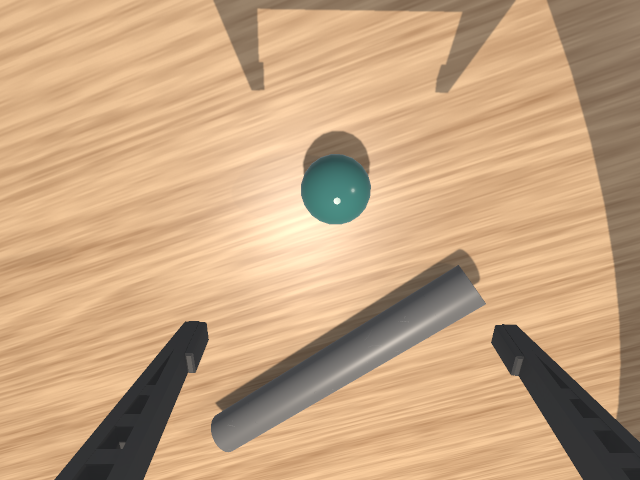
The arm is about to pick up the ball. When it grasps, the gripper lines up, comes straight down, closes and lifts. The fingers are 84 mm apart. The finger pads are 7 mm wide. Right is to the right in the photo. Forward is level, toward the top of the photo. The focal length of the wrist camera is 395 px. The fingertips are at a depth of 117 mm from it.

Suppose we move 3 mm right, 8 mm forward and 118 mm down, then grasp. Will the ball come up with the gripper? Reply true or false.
true

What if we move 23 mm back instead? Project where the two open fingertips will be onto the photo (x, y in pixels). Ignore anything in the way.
(216, 389) and (479, 391)

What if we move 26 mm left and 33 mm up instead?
(48, 424) and (432, 427)

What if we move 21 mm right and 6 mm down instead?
(279, 318) and (551, 321)

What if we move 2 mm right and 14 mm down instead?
(226, 303) and (481, 305)

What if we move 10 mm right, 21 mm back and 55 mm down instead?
(267, 293) and (456, 295)

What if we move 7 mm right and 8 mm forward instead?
(229, 306) and (522, 309)
